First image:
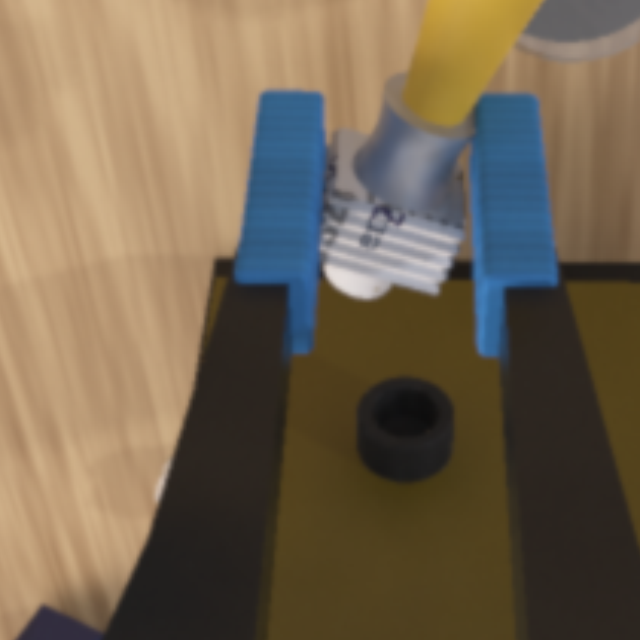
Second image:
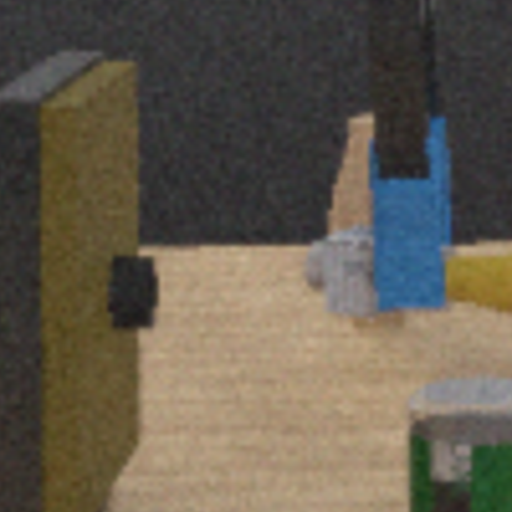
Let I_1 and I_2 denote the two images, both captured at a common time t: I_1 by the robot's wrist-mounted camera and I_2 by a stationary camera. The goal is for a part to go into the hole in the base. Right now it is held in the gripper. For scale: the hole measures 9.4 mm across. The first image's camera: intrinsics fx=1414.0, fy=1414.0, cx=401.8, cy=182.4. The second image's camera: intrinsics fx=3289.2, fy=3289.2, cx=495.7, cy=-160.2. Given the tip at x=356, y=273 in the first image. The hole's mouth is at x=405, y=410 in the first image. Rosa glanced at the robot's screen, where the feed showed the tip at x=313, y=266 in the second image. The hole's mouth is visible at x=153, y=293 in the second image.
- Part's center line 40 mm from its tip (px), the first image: x=473, y=18
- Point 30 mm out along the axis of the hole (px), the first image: x=408, y=252
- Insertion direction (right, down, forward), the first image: [-0.01, 0.78, 0.62]
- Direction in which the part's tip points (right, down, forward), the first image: [-0.34, 0.75, 0.57]
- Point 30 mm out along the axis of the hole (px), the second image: x=312, y=293
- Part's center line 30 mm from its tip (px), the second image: x=460, y=279
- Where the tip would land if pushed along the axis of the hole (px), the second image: x=157, y=266
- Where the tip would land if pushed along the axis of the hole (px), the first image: x=358, y=431

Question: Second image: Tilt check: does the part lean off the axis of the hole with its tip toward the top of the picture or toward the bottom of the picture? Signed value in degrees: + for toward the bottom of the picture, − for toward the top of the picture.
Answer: -5

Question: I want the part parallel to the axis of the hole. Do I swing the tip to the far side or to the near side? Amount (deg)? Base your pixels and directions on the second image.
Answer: Near side, 19°

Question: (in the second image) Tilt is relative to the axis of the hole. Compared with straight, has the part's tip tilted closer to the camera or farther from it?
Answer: Farther from the camera.

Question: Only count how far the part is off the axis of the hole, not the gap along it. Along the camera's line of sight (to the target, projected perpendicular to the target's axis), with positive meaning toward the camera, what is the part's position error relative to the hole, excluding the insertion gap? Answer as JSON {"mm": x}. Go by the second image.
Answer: {"mm": -5.8}

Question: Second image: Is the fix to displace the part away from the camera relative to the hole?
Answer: No

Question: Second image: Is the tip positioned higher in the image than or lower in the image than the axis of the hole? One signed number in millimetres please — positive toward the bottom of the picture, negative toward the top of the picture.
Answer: -5.1

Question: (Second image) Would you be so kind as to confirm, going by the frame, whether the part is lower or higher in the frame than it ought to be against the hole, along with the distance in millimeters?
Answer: Higher, 5.1 mm

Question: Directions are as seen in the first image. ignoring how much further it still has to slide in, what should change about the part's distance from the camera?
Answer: make it farther

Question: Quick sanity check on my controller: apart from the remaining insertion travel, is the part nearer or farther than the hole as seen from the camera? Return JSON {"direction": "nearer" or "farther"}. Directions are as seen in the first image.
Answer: {"direction": "nearer"}
